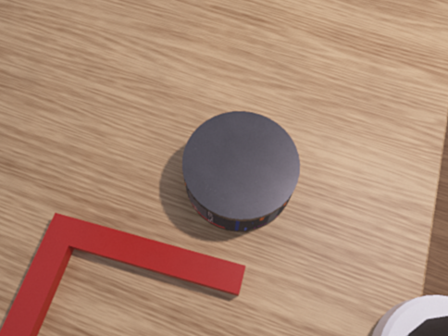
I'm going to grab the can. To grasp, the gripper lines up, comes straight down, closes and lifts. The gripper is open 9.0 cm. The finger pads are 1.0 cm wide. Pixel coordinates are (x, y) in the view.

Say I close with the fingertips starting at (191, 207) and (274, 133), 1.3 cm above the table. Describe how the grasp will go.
It's held firmly, and lifts cleanly.
